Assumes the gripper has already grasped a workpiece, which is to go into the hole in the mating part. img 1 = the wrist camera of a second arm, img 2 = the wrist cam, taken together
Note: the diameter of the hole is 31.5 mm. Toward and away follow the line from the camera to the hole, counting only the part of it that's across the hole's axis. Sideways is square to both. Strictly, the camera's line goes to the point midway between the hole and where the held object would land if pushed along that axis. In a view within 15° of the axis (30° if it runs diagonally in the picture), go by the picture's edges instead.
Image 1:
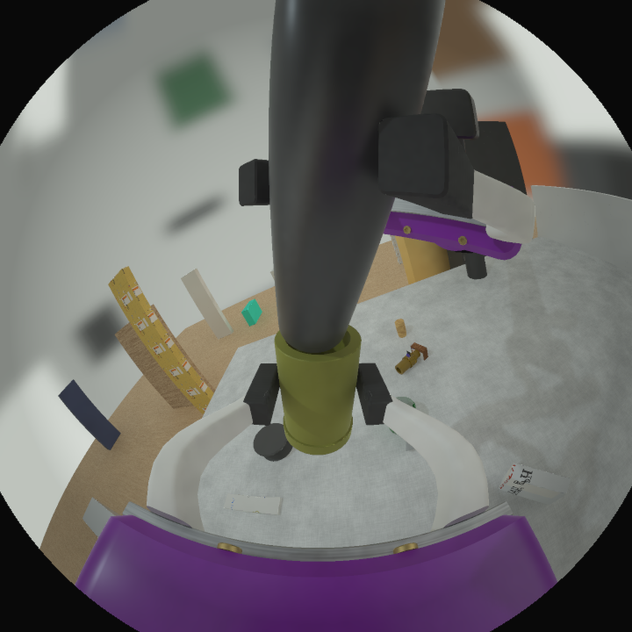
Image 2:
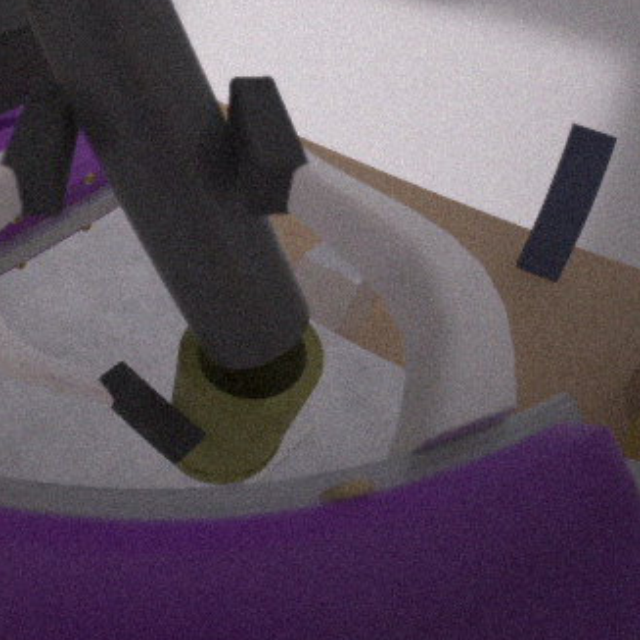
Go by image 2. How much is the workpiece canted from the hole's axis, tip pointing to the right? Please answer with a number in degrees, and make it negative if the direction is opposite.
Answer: 31.4

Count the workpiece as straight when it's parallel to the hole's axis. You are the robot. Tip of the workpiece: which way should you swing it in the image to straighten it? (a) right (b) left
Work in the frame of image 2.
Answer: b

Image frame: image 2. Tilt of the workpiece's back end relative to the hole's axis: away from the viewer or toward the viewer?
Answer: Away

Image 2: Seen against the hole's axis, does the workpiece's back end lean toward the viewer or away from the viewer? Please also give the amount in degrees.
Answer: 6.6 degrees away

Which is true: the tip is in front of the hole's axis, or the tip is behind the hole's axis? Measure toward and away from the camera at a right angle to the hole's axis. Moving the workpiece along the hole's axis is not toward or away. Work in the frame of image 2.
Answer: Behind

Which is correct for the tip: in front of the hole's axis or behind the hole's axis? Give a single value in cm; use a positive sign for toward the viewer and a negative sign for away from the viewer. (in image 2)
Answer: -0.3

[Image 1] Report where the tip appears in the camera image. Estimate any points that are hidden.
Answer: (312,323)

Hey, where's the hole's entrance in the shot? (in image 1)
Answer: (317,336)

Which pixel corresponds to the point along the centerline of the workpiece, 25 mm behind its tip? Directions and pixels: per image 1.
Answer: (317,287)

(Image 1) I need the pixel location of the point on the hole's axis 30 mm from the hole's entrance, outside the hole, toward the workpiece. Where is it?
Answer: (317,274)

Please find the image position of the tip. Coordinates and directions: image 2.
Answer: (258,331)

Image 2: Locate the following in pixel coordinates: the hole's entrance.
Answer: (252,352)

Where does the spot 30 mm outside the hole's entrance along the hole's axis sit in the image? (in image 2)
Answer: (272,292)

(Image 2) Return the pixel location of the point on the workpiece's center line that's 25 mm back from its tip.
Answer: (225,267)

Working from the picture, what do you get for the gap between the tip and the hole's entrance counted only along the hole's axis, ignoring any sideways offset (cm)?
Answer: 0.7

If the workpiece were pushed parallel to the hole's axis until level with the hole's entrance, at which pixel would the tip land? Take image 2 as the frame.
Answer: (253,344)

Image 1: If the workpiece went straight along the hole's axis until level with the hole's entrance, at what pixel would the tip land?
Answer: (312,337)

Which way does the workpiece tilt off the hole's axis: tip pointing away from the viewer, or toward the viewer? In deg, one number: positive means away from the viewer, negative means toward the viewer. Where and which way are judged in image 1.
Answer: 31.7

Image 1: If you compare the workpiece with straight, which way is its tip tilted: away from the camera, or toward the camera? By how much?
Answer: Away from the camera, 31.7 degrees

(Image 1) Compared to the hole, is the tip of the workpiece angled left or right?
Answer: Left.

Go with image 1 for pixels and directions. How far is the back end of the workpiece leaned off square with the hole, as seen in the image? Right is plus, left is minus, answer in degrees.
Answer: 5.2°
